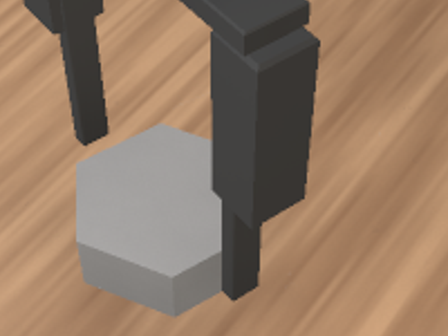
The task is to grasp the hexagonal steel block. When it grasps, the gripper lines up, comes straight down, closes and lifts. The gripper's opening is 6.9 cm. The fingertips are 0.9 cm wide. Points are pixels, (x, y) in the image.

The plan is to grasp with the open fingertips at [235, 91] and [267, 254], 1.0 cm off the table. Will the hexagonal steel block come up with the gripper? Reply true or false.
false
